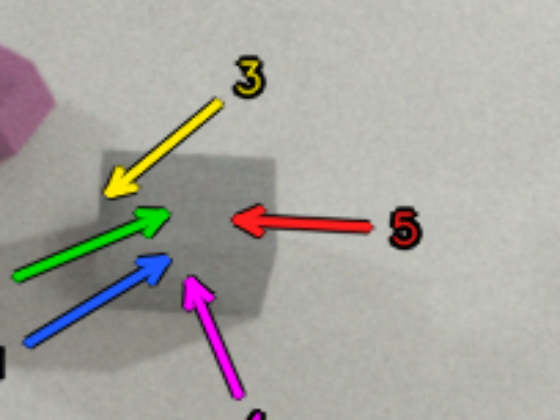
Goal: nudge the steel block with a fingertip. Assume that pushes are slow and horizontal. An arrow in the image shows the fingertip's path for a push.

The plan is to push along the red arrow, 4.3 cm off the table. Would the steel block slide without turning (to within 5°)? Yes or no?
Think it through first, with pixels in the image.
The push goes from (367, 227) to (238, 220).
In the image, it goes mostly left.
The center of mass is at (182, 234). Projected to the push's height, it's at (184, 217).
The push's line passes through the center of mass.
Pushing left, through the center of mass, slides it with almost no turn.
Answer: Yes
